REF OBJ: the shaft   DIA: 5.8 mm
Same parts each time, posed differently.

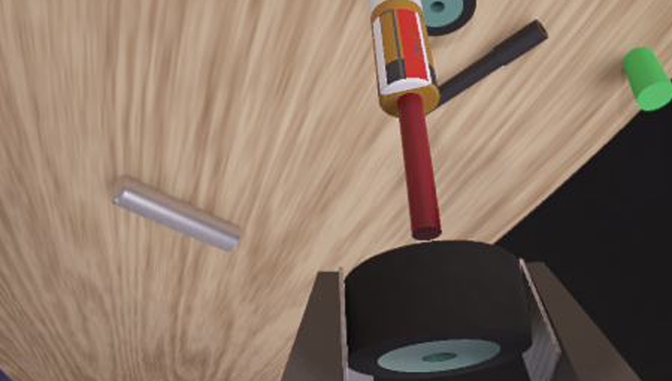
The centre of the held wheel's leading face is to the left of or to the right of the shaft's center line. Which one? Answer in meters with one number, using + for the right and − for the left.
0.0000

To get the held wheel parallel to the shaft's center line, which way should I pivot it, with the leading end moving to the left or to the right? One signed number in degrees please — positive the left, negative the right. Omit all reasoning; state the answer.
0

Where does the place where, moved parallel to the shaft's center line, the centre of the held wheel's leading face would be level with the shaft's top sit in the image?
(426, 233)

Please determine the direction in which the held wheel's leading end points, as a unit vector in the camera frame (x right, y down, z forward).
[-0.01, -0.82, 0.58]

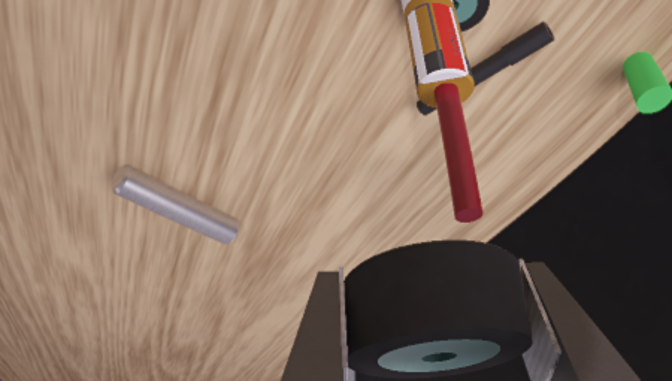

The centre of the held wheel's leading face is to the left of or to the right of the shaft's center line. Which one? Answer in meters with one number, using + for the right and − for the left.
-0.0086

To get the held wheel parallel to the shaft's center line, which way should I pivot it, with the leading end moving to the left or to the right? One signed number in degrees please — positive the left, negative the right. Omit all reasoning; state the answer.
0

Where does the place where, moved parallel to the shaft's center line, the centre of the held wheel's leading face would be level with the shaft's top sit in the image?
(424, 212)

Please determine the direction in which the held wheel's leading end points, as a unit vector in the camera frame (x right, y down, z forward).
[-0.01, -0.82, 0.58]

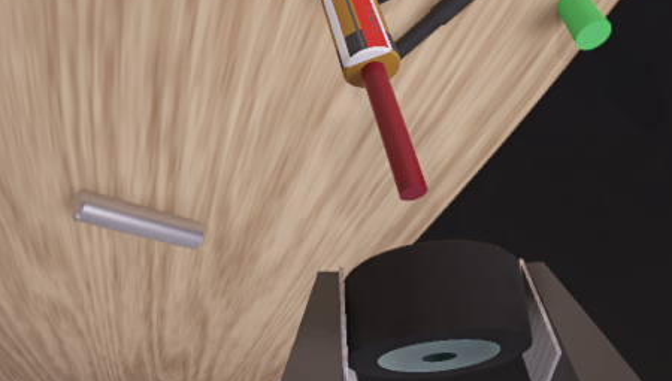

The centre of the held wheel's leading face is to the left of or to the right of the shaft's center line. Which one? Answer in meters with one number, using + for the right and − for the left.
-0.0015

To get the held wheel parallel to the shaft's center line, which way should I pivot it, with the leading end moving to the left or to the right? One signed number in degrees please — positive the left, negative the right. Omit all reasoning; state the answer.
10

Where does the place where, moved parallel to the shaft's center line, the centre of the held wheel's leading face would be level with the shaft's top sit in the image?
(406, 194)

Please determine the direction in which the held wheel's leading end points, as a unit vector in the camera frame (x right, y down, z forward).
[-0.01, -0.82, 0.58]

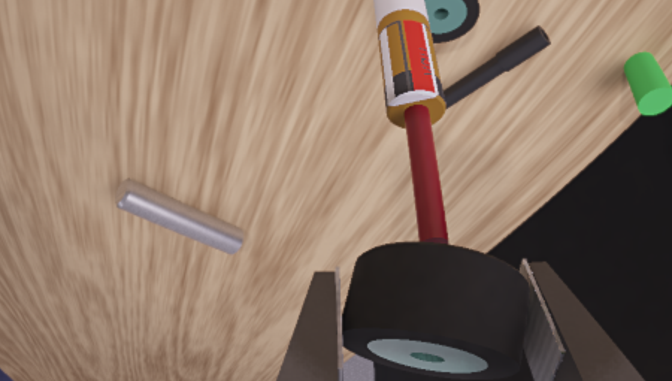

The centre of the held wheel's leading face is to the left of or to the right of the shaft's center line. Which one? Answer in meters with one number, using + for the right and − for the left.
0.0008

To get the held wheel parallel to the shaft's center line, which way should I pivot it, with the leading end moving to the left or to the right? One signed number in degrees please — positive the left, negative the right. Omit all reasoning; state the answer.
16

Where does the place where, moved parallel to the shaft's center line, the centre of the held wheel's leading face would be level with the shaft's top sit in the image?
(437, 236)

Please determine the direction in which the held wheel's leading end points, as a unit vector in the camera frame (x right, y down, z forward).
[0.25, -0.83, 0.50]

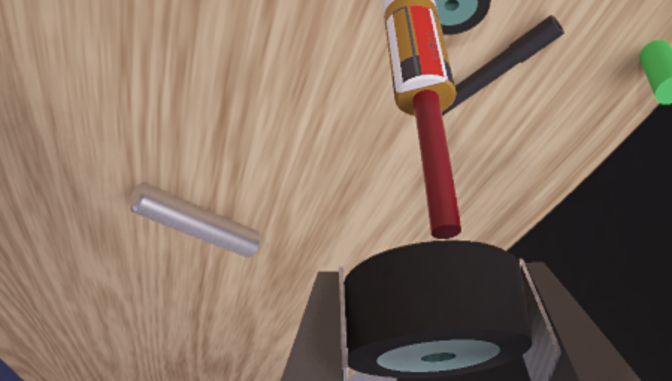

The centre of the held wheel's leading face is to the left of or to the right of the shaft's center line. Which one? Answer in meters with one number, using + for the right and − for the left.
-0.0036

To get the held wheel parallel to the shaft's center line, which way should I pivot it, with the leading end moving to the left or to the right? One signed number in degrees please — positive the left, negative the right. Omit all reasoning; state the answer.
1

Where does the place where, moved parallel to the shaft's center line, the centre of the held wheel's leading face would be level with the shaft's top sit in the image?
(427, 238)

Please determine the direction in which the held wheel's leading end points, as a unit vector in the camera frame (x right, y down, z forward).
[0.01, -0.82, 0.57]

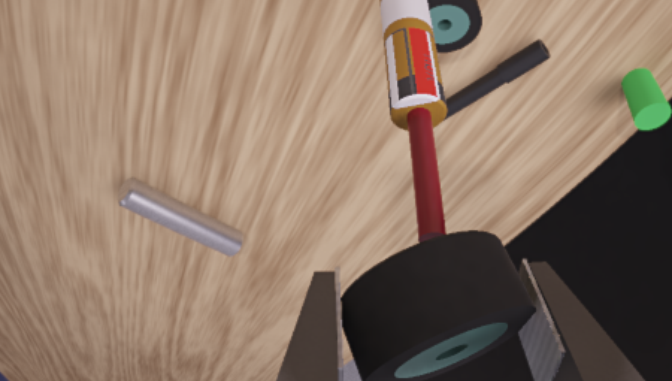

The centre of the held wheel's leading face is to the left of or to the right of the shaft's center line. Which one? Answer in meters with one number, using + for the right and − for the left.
-0.0031

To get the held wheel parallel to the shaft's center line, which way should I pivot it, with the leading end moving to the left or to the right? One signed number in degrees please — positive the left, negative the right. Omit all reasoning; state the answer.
-18

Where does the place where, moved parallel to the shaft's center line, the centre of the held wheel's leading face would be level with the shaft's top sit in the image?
(415, 221)

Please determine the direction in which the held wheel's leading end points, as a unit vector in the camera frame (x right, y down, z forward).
[-0.31, -0.76, 0.57]

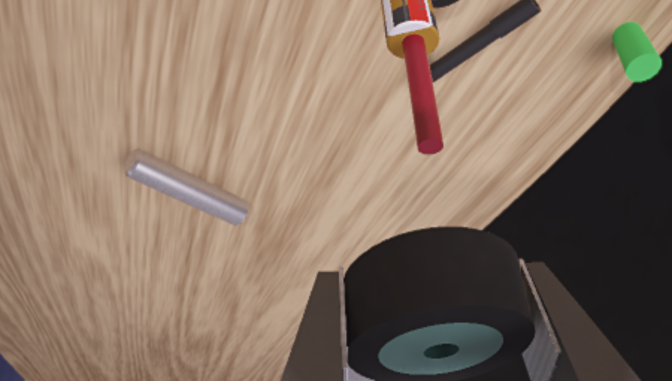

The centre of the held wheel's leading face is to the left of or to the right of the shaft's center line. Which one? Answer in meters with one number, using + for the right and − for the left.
-0.0032

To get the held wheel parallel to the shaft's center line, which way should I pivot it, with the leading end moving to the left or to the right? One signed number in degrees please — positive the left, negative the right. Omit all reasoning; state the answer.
-2

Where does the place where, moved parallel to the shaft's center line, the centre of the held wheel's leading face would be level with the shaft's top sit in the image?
(414, 139)

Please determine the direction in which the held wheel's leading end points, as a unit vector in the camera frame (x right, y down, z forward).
[-0.01, -0.72, 0.69]

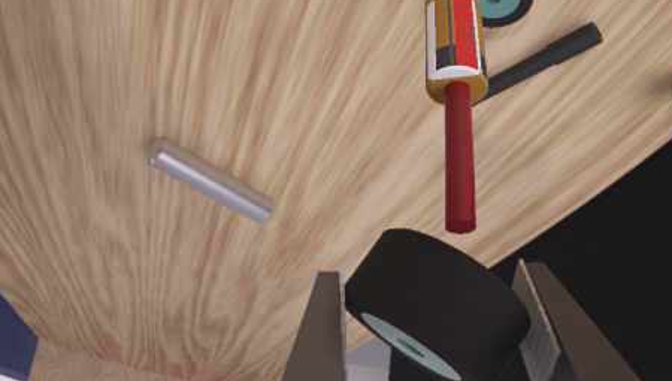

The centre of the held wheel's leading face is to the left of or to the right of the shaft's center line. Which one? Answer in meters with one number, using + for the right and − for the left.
-0.0006

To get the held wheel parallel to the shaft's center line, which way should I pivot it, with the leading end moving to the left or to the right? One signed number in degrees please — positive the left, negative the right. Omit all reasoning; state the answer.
31

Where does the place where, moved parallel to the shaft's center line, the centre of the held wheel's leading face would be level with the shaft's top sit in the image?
(457, 236)

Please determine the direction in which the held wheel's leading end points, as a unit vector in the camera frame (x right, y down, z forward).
[0.60, -0.74, 0.31]
